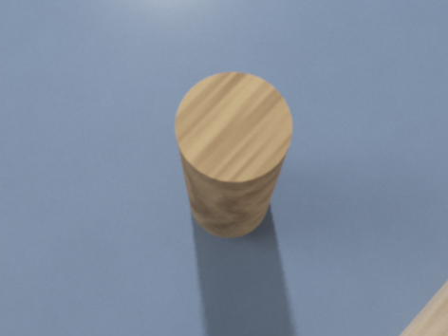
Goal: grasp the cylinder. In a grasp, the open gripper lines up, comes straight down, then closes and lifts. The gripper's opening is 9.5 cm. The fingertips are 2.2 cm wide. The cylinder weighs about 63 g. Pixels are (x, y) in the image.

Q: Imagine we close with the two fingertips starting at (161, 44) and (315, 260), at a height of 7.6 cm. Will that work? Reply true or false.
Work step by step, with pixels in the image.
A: Way in: clear.
The fingers overlap it by 2.1 cm from their tips.
Width at the pads: 3.6 cm
Once gripped, the pads press on it head-on.
Weight: about 63 g
Center of mass: (230, 168), 0.1 cm horizontally from the middle of where it's gripped
The pads can hold that.
Answer: true
